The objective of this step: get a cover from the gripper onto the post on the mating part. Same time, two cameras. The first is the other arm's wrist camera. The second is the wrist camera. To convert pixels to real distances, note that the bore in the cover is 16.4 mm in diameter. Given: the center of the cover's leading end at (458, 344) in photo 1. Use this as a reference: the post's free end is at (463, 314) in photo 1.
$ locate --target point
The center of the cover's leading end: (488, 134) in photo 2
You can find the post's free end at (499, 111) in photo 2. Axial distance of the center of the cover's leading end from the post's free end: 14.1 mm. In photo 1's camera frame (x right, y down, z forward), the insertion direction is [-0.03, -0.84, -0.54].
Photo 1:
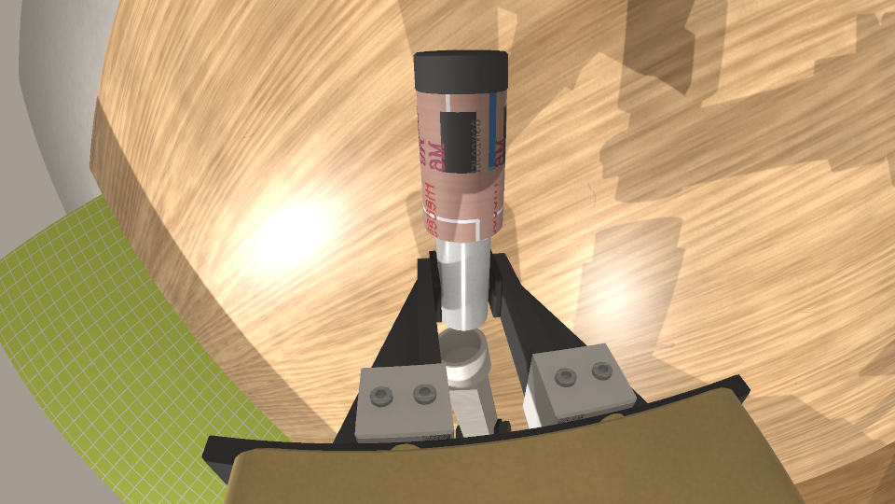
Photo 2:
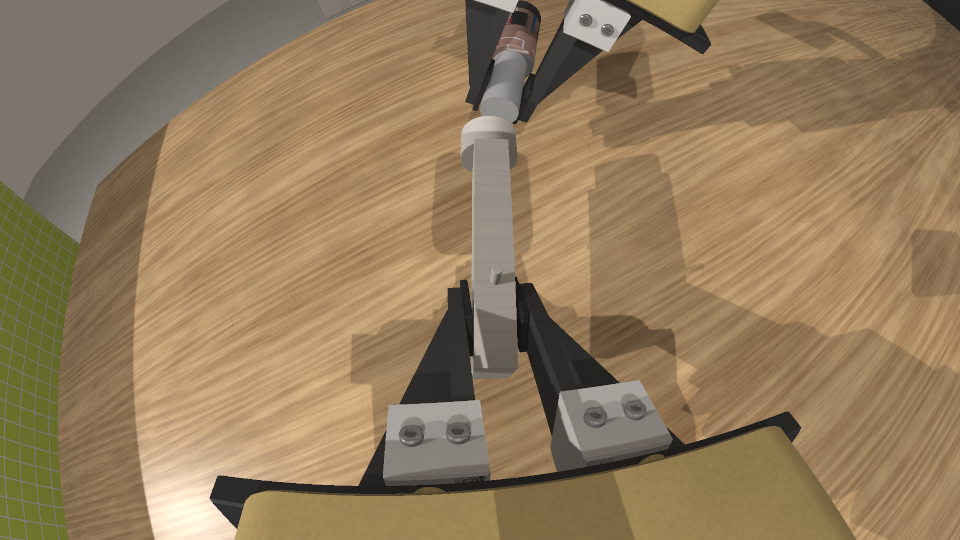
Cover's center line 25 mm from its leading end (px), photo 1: (470, 386)
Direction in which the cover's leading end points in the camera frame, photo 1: [-0.21, -0.83, -0.52]
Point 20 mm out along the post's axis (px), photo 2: (491, 147)
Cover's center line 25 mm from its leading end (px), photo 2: (489, 189)
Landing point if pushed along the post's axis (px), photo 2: (494, 109)
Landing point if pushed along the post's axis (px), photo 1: (457, 315)

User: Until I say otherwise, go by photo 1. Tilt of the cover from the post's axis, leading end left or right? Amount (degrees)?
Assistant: 10° left

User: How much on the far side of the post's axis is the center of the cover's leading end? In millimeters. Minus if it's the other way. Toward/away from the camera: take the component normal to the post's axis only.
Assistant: -0.5

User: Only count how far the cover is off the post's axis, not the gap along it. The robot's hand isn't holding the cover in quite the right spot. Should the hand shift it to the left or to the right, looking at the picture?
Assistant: It should shift it to the right.

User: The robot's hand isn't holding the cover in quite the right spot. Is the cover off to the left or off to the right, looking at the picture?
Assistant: It's off to the left.

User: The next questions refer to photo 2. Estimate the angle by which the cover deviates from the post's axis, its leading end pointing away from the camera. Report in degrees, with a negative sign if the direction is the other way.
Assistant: 0
